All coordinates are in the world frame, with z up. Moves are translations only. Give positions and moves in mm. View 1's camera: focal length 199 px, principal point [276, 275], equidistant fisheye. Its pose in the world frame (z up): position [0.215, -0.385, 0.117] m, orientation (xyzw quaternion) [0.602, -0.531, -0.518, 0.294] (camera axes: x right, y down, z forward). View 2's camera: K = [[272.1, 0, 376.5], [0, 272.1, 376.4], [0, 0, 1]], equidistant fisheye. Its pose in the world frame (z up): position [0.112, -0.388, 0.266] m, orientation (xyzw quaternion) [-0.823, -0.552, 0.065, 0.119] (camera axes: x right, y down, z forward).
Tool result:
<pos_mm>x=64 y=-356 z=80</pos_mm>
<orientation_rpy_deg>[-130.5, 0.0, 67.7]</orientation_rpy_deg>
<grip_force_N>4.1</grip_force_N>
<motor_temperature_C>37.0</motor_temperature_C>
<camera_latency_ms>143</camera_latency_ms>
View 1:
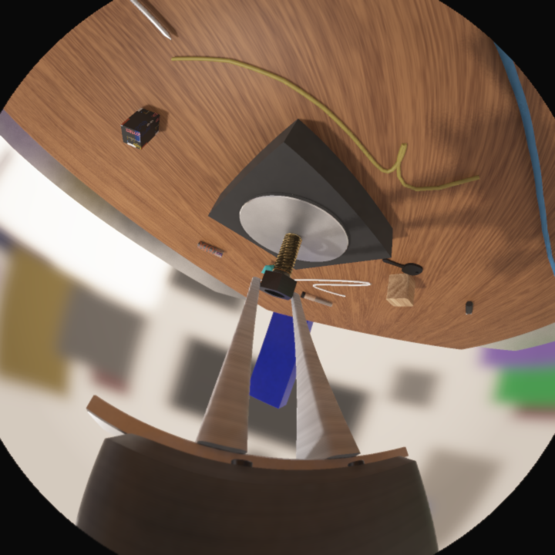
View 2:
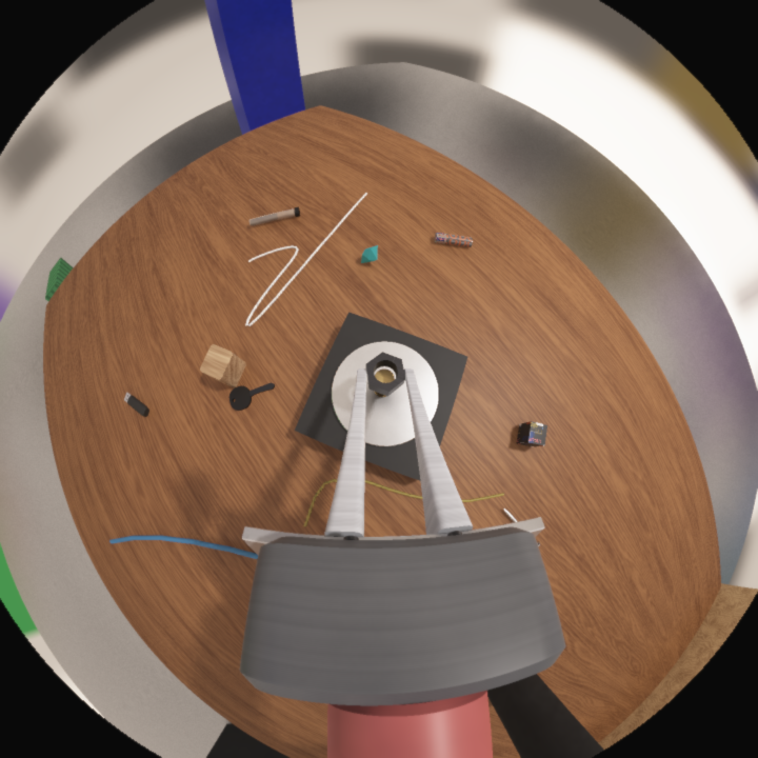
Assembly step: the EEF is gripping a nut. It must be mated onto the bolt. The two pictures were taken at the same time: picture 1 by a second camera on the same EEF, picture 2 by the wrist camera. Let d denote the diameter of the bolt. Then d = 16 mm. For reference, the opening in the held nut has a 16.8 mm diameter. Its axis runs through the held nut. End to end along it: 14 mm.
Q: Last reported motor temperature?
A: 37.0 C
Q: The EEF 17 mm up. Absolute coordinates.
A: x=64 y=-356 z=97
